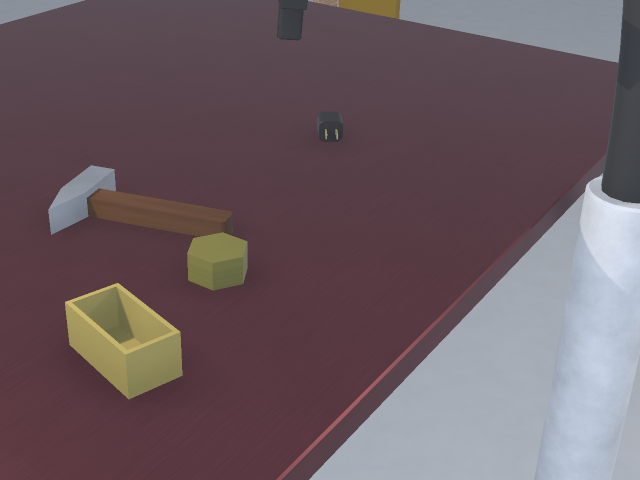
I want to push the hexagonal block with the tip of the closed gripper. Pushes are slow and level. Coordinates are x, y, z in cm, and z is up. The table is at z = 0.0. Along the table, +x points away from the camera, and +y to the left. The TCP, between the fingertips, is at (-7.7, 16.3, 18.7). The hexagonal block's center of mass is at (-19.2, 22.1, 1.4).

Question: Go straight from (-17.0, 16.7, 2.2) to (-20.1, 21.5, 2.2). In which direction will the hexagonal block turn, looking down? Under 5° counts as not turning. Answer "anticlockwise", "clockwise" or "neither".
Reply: clockwise
